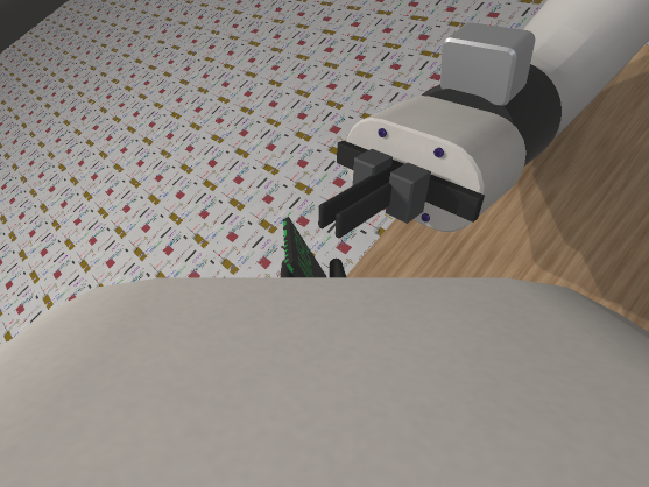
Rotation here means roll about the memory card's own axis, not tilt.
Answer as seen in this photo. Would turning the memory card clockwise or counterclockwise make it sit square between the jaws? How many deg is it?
30° clockwise

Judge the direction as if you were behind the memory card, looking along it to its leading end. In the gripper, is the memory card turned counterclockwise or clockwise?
Counterclockwise

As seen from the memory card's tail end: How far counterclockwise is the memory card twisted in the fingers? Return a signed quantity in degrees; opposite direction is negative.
30

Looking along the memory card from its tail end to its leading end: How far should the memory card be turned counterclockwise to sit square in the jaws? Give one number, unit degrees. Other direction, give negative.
-30
